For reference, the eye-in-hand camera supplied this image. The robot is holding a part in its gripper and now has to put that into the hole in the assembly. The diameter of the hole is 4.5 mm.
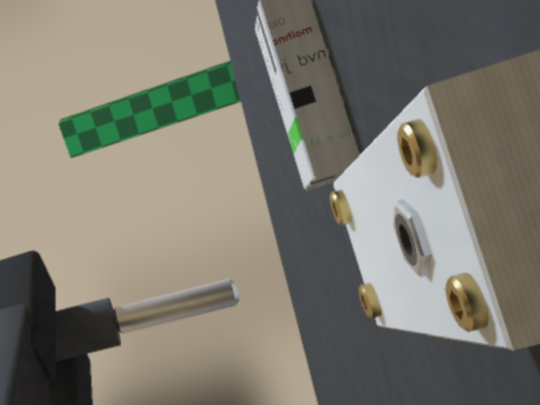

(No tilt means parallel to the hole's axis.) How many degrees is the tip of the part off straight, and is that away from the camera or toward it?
4°, away from the camera

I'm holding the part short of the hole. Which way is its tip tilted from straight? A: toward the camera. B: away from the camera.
B

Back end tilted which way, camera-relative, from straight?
Toward the camera.

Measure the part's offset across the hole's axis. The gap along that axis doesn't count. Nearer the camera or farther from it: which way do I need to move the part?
Nearer the camera.

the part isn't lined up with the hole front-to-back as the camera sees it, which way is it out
back, away from the camera

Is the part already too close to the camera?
No

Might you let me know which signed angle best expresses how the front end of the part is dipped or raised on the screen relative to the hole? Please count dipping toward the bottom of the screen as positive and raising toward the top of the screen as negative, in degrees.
+2°
